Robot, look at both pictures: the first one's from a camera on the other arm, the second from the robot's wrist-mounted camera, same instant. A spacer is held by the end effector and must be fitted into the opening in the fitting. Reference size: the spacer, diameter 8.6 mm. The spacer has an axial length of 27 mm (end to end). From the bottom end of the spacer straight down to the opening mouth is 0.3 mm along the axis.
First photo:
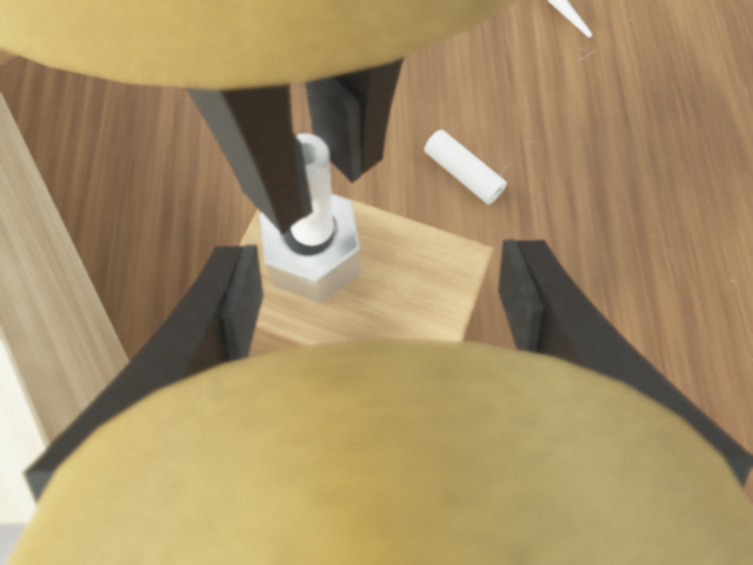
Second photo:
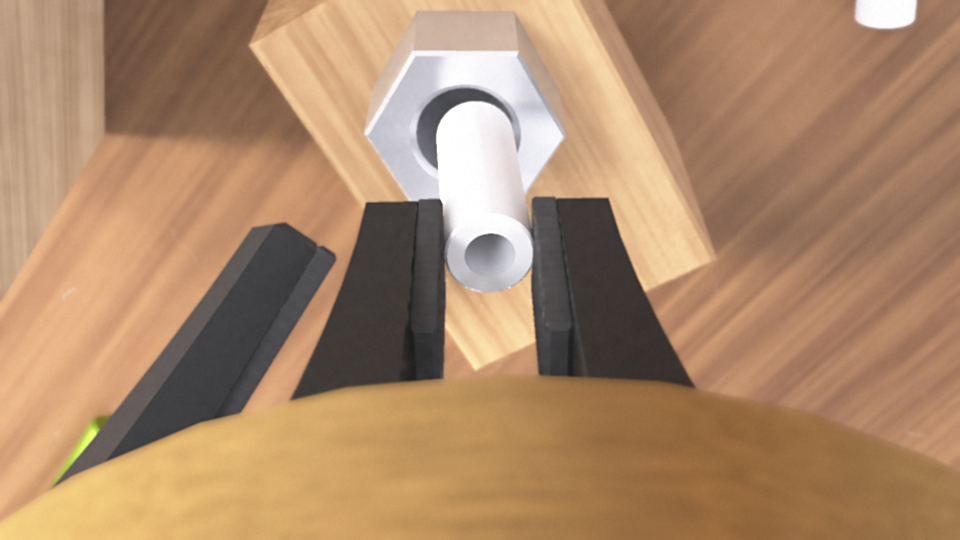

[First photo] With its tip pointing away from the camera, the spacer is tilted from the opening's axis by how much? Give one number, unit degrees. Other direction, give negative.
-1
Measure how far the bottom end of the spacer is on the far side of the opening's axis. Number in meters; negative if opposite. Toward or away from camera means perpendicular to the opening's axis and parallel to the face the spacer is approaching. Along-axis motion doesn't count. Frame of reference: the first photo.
0.0006
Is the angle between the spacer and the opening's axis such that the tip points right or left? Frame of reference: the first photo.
left
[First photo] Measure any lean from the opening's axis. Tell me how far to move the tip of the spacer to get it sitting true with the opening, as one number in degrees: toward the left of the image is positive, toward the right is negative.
-2°
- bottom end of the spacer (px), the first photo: [312, 226]
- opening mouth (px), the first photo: [308, 230]
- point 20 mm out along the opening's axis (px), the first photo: [298, 181]
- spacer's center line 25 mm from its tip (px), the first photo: [305, 158]
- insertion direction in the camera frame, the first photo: [0.00, 0.37, 0.93]
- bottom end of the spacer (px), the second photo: [475, 137]
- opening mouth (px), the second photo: [465, 136]
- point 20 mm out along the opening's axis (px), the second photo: [465, 220]
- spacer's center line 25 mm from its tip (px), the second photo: [488, 246]
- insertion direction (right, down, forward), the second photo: [-0.01, -0.52, 0.86]
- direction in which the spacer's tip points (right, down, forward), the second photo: [-0.06, -0.52, 0.85]
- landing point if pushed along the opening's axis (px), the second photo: [475, 135]
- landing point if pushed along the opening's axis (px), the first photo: [312, 227]
